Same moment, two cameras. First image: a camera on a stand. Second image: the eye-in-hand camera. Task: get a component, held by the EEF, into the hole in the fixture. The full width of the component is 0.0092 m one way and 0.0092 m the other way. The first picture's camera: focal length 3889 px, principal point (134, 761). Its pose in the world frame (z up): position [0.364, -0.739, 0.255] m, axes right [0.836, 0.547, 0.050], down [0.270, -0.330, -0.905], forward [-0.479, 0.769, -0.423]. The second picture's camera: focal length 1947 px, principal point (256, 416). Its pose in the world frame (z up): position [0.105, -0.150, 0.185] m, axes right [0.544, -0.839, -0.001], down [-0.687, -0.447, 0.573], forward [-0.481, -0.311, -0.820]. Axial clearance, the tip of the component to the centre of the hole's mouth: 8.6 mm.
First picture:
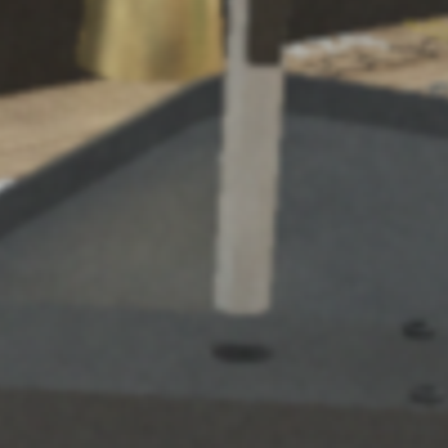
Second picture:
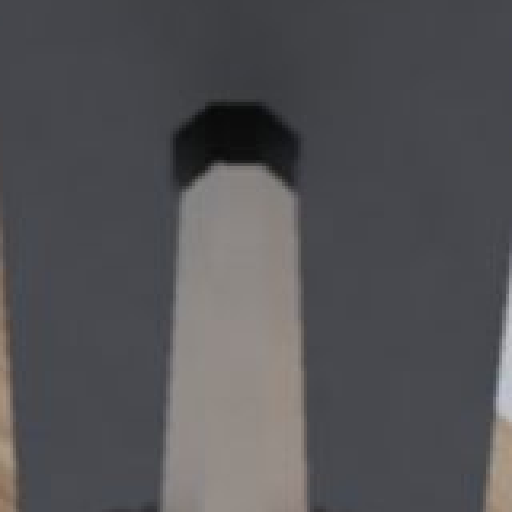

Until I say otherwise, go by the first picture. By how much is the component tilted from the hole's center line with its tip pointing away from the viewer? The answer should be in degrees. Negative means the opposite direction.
0
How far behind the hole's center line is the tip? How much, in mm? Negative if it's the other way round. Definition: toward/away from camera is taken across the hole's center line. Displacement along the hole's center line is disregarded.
-0.4
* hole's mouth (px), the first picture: (240, 351)
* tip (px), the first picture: (241, 304)
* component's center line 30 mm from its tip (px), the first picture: (251, 134)
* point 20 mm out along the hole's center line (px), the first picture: (248, 239)
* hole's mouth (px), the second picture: (234, 161)
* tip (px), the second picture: (238, 216)
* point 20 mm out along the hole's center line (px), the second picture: (232, 283)
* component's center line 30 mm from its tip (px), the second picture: (235, 431)
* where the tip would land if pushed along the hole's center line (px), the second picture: (239, 166)
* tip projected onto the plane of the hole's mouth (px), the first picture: (238, 352)
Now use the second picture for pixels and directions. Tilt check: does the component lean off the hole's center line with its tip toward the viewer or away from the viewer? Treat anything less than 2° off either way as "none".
none
